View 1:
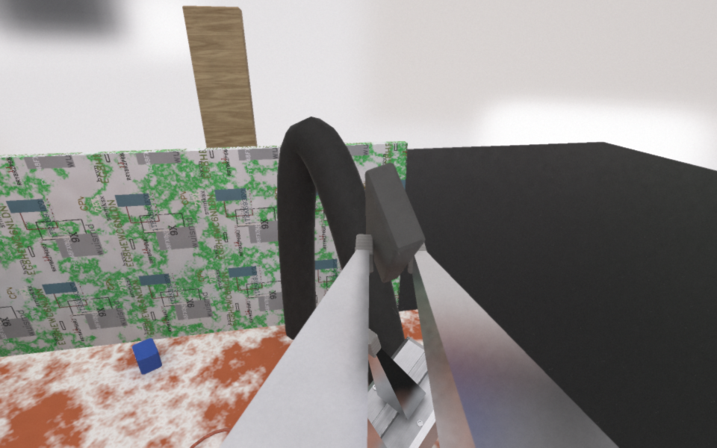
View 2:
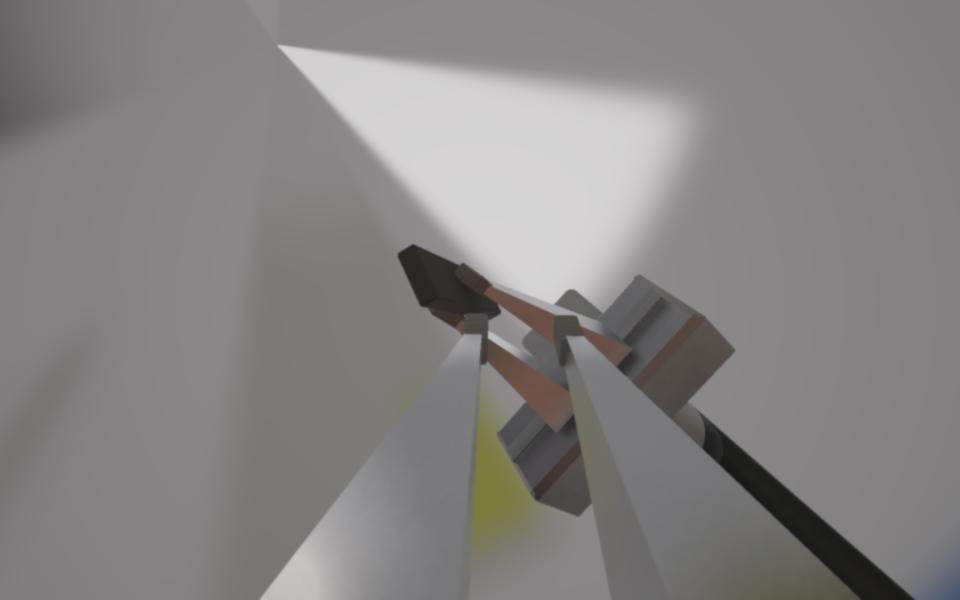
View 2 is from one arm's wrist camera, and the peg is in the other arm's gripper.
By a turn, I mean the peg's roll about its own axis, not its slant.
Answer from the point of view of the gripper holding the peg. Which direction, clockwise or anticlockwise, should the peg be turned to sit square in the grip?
clockwise
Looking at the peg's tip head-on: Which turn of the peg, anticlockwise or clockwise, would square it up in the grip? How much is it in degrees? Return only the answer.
anticlockwise, 21°
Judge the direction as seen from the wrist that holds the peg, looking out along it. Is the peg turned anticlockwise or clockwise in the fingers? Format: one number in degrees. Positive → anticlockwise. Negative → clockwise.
21
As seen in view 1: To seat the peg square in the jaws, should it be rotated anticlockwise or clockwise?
clockwise
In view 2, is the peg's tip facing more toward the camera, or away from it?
toward
